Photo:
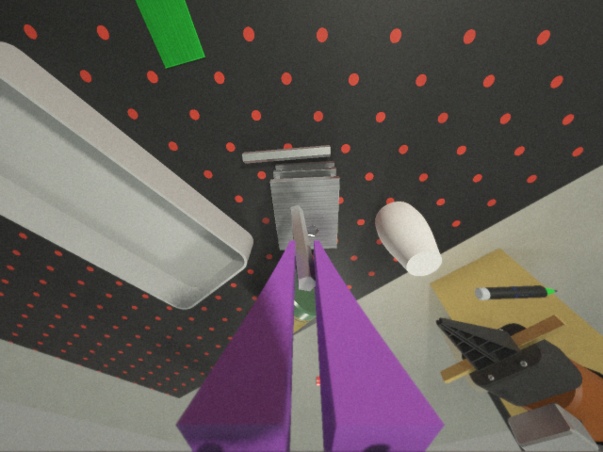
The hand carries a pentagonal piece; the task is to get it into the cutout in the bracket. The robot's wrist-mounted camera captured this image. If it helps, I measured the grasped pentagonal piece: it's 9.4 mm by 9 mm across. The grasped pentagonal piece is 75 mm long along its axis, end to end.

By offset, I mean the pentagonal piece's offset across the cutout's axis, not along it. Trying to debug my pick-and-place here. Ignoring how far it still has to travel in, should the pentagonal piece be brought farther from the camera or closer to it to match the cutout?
Farther

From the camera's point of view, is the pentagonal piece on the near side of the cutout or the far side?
The near side.

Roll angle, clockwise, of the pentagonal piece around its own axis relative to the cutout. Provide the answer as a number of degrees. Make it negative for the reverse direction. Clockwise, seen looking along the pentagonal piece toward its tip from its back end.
3

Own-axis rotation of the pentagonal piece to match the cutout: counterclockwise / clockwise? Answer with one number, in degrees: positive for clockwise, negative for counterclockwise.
-3

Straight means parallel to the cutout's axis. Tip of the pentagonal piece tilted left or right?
Left

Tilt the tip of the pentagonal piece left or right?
Right

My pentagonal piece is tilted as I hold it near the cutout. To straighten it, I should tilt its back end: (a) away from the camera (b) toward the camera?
a

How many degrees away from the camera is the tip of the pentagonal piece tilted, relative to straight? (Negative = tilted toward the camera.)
3°
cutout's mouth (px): [311, 230]
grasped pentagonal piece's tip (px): [296, 210]
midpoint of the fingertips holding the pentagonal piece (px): [304, 252]
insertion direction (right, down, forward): [0.01, -0.55, 0.84]
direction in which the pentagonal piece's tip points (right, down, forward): [-0.09, -0.50, 0.86]
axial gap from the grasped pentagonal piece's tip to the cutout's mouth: 13 mm
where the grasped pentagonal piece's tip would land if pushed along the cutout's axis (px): [296, 202]
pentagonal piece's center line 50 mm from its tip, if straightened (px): [293, 255]
